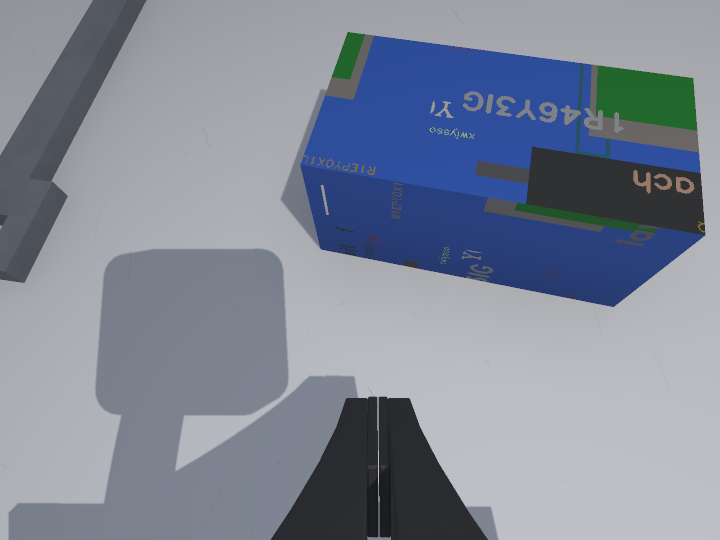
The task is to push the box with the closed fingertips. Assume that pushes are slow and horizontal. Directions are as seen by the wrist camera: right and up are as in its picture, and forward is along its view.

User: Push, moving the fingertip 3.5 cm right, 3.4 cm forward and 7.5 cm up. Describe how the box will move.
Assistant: It slides along with almost no turn.

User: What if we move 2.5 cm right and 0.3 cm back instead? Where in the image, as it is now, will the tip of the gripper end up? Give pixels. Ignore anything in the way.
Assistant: [480, 430]

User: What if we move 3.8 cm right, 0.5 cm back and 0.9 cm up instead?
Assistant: [538, 397]
